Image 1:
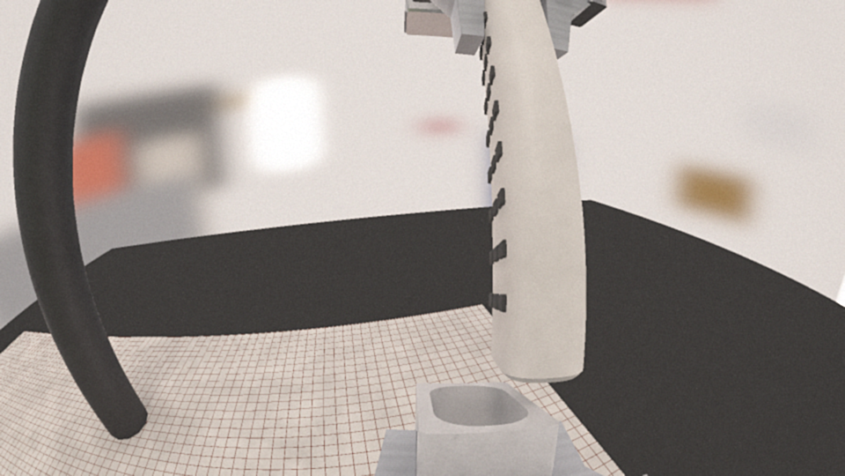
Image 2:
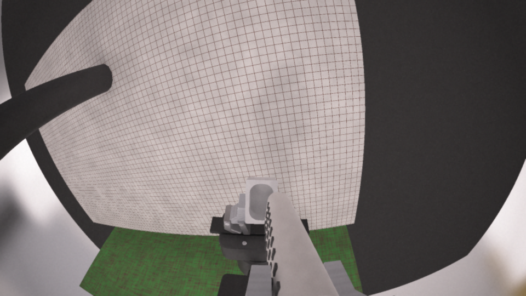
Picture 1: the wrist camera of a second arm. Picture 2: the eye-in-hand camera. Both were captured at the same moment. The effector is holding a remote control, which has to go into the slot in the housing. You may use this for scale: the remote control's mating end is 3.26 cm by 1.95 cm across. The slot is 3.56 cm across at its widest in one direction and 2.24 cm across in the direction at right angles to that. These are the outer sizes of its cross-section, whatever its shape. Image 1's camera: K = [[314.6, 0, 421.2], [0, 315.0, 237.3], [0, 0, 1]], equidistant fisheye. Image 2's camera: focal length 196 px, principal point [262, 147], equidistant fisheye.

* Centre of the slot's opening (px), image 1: [474, 401]
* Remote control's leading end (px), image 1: [532, 366]
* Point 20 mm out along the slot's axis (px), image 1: [477, 327]
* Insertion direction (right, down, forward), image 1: [-0.03, 0.98, -0.22]
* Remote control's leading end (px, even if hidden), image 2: [277, 209]
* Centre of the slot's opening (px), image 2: [261, 202]
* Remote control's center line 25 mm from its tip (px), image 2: [279, 220]
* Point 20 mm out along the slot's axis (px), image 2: [261, 208]
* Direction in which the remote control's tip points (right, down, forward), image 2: [-0.01, -0.03, 1.00]
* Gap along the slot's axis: 10 mm
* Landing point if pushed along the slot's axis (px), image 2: [276, 206]
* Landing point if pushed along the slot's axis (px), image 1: [530, 402]
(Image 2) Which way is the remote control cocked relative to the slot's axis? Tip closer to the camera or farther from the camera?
Closer
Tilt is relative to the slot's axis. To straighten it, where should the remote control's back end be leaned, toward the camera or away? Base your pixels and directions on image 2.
It should be leaned toward the camera.
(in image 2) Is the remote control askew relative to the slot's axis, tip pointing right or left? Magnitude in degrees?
1° right
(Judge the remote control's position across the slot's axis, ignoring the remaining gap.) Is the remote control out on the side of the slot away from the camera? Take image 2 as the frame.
Yes
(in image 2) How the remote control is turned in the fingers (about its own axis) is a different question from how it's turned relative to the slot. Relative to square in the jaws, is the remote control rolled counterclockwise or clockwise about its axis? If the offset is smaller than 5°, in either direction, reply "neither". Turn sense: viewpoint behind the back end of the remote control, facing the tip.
Clockwise
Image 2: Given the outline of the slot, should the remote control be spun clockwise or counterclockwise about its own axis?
Counterclockwise
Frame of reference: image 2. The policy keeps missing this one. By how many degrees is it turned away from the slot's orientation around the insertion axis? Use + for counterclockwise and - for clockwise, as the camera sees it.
-6°
